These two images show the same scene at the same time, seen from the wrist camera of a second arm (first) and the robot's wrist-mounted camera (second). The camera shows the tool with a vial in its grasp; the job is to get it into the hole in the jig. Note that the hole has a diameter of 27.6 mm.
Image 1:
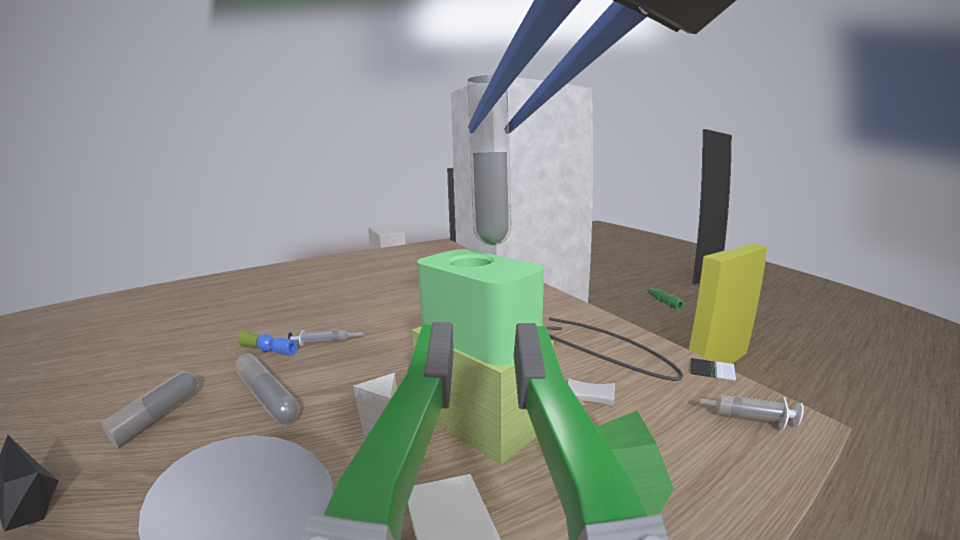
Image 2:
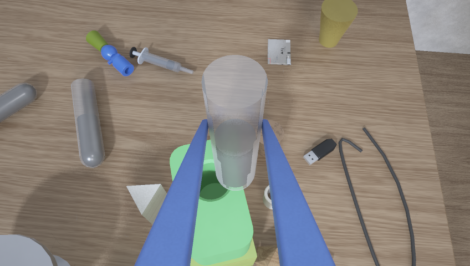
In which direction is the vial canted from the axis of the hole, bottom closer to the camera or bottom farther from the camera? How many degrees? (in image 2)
1° closer
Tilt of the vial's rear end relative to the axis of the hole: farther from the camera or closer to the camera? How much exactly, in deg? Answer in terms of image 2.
1° farther
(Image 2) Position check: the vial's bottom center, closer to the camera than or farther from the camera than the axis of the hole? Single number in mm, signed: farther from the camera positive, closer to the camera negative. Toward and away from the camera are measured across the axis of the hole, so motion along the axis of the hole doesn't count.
-3.0
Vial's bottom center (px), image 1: [492, 244]
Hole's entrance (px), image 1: [470, 260]
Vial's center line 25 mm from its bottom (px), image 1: [491, 208]
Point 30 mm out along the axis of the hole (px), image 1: [468, 215]
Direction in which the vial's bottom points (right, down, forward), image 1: [0.04, 0.96, 0.28]
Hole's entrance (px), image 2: [210, 179]
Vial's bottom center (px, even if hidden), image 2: [235, 177]
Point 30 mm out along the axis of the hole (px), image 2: [207, 164]
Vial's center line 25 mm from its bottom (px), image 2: [235, 163]
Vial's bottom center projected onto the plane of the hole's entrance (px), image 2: [235, 181]
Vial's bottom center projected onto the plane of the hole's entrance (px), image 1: [493, 256]
